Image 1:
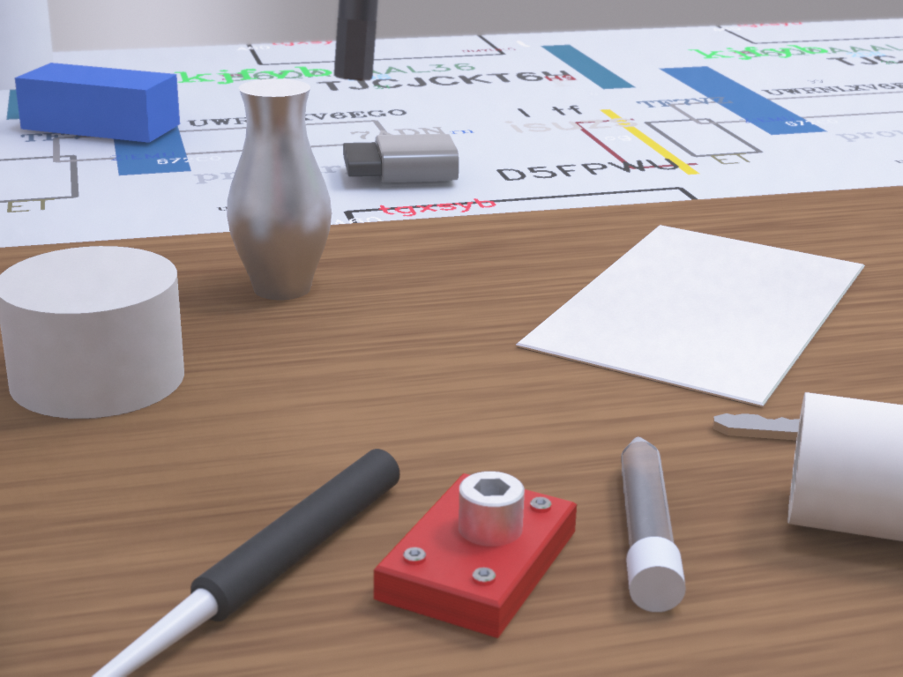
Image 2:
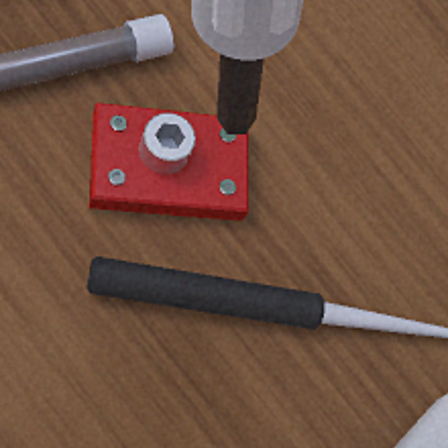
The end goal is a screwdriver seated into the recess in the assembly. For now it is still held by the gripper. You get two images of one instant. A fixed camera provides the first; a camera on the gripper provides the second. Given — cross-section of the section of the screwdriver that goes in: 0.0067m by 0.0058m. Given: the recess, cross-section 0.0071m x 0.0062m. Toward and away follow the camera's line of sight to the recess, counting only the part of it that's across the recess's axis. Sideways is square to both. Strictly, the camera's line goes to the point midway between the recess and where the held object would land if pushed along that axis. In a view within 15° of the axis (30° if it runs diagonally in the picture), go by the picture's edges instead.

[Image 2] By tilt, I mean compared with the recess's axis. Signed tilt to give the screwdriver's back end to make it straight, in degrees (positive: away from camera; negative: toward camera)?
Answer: +4°

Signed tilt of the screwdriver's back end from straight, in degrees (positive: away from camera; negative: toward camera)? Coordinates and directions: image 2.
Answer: -4°

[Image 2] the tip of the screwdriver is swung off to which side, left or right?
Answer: right

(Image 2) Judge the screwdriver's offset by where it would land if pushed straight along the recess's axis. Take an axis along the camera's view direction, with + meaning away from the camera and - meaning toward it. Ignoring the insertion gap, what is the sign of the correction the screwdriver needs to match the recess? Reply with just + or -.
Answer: +
